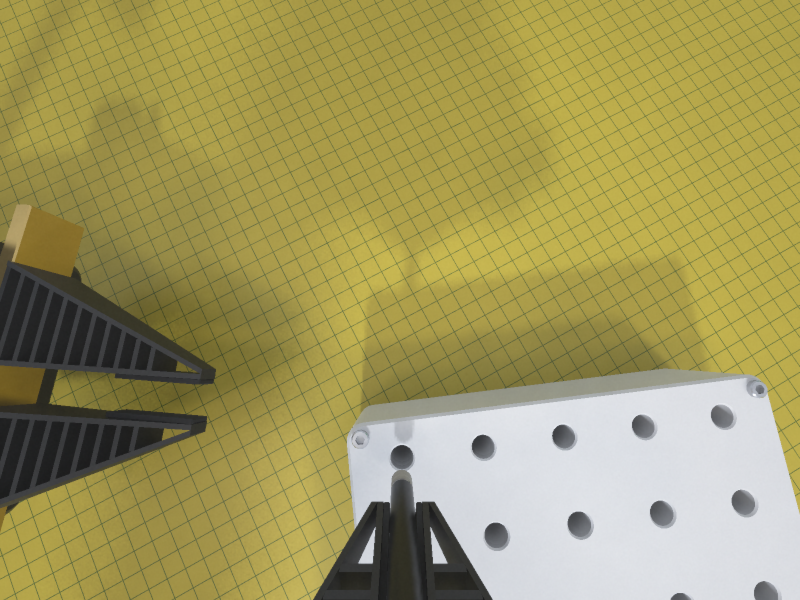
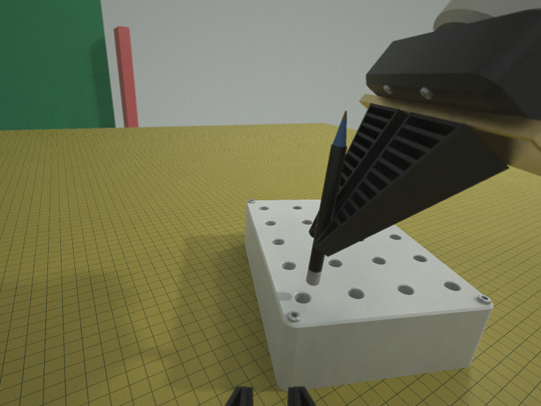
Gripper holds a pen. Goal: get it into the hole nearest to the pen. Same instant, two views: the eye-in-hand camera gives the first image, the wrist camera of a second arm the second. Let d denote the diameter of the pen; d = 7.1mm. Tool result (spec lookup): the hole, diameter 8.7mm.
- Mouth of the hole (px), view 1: (401, 457)
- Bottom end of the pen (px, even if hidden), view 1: (401, 479)
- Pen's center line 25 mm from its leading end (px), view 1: (402, 518)
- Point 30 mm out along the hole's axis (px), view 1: (402, 489)
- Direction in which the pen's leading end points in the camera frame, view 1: [-0.02, 0.09, 1.00]
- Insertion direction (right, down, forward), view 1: [0.00, 0.15, 0.99]
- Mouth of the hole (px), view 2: (302, 297)
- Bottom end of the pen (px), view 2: (312, 283)
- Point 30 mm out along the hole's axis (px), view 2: (308, 248)
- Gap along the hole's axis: 9.3 mm
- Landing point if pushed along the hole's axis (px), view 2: (310, 297)
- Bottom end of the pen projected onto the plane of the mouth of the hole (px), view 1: (401, 470)
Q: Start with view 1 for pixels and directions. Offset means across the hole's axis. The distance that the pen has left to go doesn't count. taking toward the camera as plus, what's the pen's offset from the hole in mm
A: -4.4 mm
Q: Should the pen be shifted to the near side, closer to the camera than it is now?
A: Yes
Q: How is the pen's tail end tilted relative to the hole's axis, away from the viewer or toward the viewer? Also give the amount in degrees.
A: 3° away
